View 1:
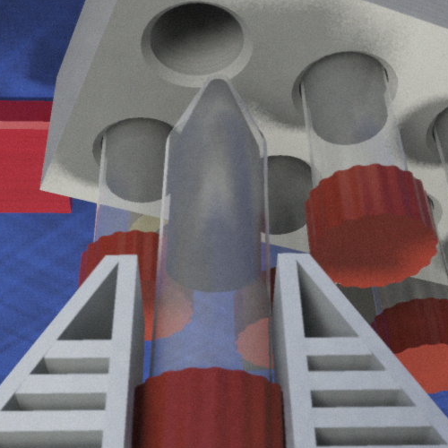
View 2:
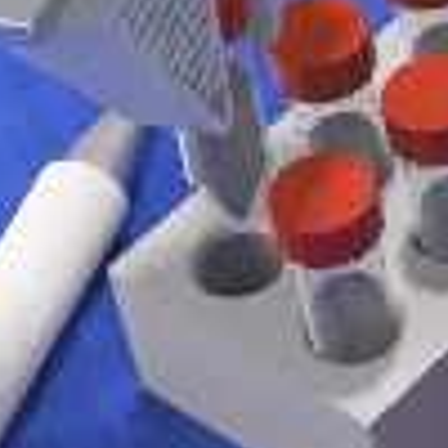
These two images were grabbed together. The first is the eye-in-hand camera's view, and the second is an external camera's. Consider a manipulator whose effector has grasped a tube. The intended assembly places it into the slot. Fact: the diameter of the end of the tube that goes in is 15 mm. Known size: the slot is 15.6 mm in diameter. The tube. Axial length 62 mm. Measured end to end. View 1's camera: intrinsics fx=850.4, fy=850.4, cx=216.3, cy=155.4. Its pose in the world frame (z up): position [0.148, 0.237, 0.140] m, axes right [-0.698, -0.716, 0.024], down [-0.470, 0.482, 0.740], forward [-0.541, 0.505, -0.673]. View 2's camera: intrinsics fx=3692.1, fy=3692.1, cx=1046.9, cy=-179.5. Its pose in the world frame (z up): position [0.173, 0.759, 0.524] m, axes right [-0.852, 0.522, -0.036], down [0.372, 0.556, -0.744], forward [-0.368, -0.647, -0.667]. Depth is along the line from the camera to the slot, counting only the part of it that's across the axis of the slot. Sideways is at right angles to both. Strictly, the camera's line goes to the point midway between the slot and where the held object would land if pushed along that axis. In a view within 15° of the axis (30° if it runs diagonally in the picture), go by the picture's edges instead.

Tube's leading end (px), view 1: [218, 82]
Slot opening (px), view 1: [197, 46]
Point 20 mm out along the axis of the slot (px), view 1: [198, 134]
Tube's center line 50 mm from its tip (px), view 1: [210, 379]
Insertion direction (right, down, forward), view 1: [-0.02, -0.74, 0.67]
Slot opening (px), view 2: [240, 259]
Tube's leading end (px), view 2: [240, 214]
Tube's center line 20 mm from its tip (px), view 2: [224, 141]
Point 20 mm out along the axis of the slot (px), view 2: [220, 182]
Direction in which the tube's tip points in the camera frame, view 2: [-0.01, 0.71, 0.71]
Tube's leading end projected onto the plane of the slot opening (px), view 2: [249, 245]
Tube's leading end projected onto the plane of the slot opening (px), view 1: [216, 47]
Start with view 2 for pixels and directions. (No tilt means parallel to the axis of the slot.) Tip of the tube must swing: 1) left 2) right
2
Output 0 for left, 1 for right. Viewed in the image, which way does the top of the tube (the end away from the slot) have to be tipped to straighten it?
0
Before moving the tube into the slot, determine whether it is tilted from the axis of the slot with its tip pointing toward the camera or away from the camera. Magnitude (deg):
Away, 3.9°
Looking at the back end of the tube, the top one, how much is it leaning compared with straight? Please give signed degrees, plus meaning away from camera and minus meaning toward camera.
-3.9°
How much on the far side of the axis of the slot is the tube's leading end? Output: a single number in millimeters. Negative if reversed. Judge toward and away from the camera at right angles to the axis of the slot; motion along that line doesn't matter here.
2.6
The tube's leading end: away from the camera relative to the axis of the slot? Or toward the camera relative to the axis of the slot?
Away
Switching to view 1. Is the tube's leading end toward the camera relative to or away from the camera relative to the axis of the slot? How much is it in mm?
Away, 0.3 mm
